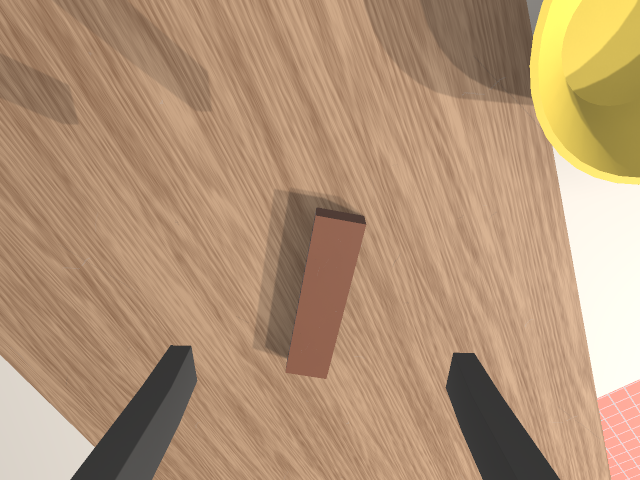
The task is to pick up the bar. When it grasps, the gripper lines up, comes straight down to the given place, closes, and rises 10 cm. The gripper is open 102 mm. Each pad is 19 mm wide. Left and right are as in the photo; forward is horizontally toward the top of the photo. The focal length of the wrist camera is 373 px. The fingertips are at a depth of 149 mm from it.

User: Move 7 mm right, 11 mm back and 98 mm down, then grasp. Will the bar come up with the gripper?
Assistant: Yes

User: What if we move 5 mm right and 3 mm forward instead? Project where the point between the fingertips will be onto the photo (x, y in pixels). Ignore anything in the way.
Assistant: [334, 361]

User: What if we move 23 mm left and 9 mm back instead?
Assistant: [266, 382]
